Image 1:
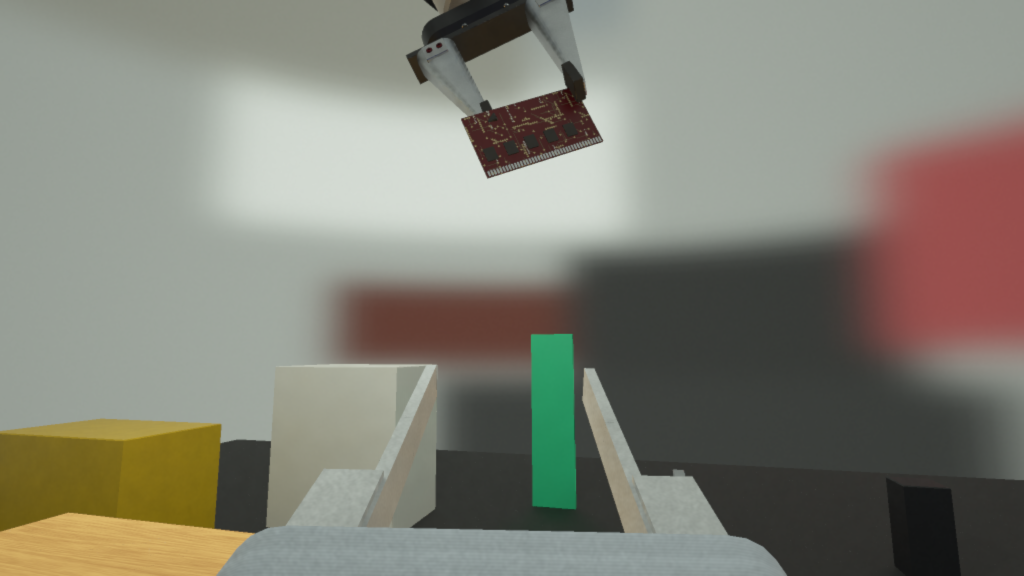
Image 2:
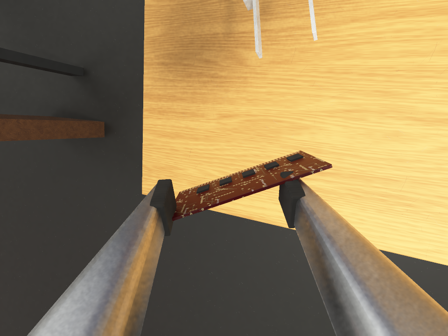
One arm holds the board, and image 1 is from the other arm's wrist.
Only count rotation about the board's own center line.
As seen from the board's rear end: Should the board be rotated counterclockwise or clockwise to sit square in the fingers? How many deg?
clockwise, 16°

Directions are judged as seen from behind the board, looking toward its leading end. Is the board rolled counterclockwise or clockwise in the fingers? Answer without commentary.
counterclockwise
